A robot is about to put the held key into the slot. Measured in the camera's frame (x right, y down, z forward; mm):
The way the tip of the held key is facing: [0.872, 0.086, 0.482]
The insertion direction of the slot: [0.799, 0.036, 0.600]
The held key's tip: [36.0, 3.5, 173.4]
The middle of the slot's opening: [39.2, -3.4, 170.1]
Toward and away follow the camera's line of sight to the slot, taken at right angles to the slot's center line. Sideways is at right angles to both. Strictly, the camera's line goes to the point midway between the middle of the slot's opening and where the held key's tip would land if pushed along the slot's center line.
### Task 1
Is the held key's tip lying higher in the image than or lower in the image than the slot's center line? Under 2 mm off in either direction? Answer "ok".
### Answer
lower
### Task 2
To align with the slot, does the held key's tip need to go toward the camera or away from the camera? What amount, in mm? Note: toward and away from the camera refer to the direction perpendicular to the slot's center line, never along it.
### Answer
4.3 mm toward
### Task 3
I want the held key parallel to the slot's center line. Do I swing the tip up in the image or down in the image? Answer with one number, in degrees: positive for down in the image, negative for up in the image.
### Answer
-2.6
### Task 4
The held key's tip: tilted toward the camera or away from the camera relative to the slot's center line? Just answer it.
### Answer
toward
